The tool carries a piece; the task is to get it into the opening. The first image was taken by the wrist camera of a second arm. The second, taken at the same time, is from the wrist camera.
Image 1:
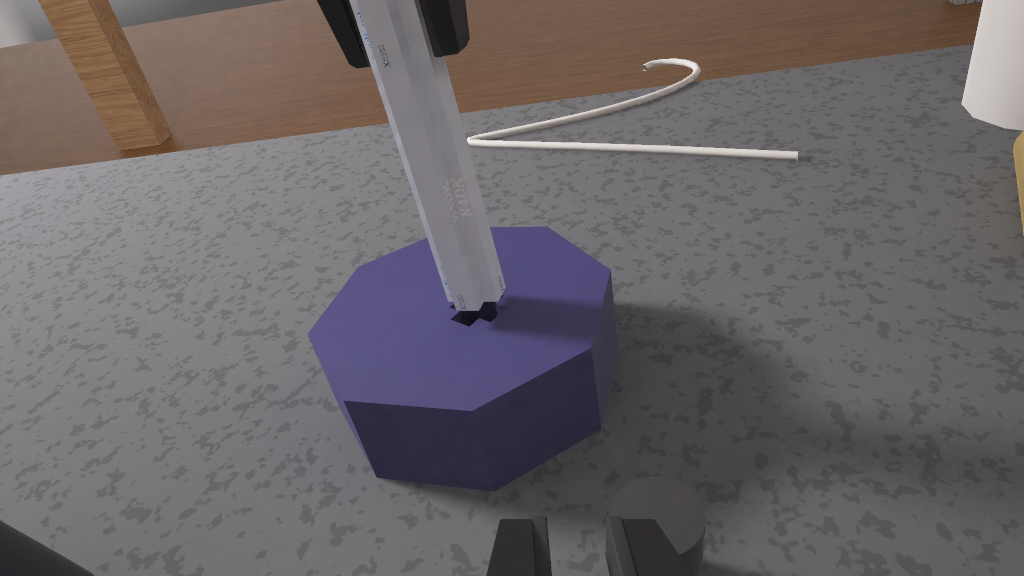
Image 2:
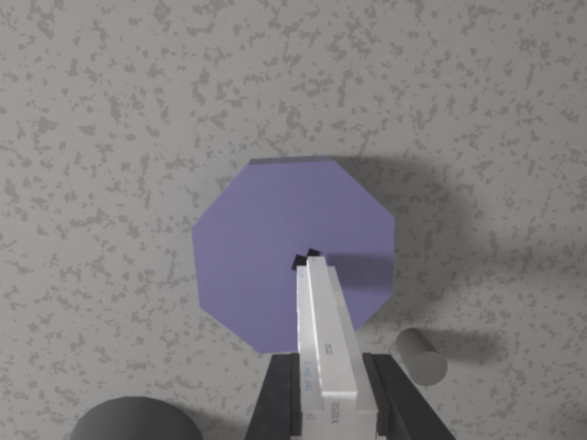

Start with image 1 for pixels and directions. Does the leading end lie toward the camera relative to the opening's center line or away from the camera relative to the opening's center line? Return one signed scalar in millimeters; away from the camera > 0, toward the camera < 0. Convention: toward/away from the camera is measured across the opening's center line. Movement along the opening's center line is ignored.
-1.8

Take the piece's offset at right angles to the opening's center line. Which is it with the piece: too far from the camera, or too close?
Too close to the camera, 1.8 mm.

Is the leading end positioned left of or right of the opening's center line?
Right

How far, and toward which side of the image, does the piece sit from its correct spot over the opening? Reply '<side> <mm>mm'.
right 0.9mm

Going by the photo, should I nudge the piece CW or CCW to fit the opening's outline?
Nudge it 20° CW.

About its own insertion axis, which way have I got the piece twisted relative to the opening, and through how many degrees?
Counterclockwise, through 20 degrees.

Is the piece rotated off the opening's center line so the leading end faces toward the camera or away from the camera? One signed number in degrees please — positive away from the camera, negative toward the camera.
-2

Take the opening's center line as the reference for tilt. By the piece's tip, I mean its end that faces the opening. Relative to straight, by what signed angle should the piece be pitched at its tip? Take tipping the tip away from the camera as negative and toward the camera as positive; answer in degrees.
-2°

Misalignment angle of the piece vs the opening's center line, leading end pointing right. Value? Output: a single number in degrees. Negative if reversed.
3

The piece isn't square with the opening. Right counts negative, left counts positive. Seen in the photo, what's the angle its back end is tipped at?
3°

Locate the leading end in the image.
[477, 295]

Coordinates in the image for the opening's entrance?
[477, 307]

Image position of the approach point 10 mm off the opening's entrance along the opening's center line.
[471, 282]

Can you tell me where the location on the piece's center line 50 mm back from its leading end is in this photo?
[434, 150]

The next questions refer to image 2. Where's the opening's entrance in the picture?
[310, 267]

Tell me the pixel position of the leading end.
[315, 273]

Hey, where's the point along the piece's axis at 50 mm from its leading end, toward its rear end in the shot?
[323, 325]

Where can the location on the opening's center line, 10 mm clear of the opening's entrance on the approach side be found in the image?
[313, 274]

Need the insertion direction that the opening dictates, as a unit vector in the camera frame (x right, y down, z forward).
[-0.06, -0.24, 0.97]

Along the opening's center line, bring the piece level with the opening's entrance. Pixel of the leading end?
[314, 269]

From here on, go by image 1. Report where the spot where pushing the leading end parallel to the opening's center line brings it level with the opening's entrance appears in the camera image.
[480, 309]

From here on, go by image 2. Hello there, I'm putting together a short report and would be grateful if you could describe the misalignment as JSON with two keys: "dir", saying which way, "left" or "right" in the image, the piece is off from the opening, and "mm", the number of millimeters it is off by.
{"dir": "right", "mm": 1.2}

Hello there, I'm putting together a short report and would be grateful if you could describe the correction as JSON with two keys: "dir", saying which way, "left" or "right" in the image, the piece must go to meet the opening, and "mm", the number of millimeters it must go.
{"dir": "left", "mm": 1.2}
